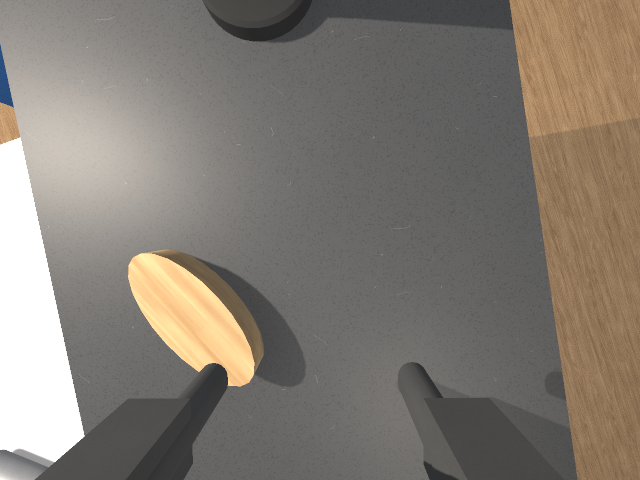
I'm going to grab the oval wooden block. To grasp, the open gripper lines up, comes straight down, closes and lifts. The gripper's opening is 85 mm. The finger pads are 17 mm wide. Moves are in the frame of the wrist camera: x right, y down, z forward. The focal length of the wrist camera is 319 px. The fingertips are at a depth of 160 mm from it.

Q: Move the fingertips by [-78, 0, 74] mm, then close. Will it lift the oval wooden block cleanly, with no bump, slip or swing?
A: Yes

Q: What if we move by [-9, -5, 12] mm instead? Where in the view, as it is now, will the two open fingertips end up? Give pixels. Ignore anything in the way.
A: [217, 359] and [375, 359]

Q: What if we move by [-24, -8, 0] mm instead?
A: [181, 363] and [350, 363]
